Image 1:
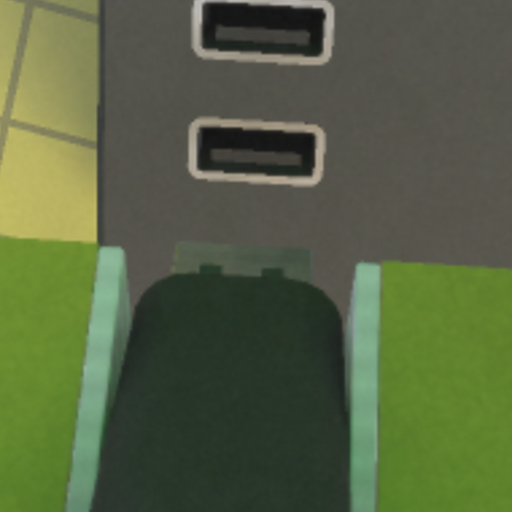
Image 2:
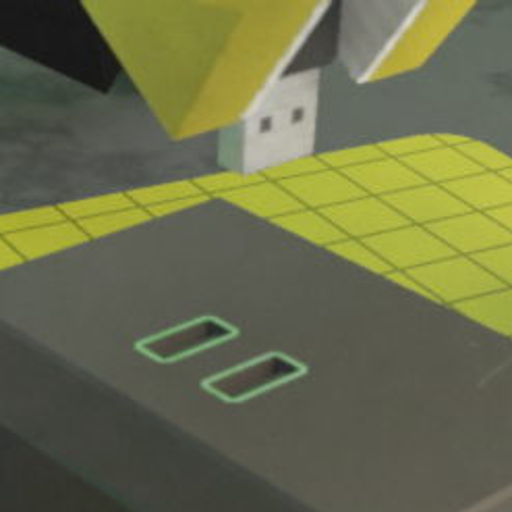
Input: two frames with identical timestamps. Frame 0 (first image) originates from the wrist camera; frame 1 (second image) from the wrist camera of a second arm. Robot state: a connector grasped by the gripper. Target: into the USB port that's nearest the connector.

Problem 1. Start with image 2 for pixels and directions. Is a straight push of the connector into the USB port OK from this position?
Yes. It's lined up and straight, so push it straight in.
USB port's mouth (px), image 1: (256, 151)
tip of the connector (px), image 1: (243, 267)
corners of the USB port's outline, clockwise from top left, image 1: (197, 125), (317, 132), (313, 178), (196, 170)
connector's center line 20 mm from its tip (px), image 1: (233, 376)
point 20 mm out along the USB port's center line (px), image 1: (248, 225)
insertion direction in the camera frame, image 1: [0.03, -0.44, 0.90]
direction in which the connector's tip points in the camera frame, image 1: [0.02, -0.44, 0.90]
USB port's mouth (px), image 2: (254, 377)
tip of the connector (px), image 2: (265, 159)
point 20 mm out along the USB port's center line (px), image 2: (262, 234)
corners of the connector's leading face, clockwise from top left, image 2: (216, 165), (288, 142), (313, 154), (242, 177)
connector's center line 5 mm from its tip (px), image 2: (268, 119)
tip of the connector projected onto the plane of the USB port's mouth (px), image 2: (254, 377)
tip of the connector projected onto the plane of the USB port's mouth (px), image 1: (255, 151)
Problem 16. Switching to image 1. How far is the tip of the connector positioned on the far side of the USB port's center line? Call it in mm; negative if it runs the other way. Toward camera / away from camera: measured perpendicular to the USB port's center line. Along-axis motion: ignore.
0.0
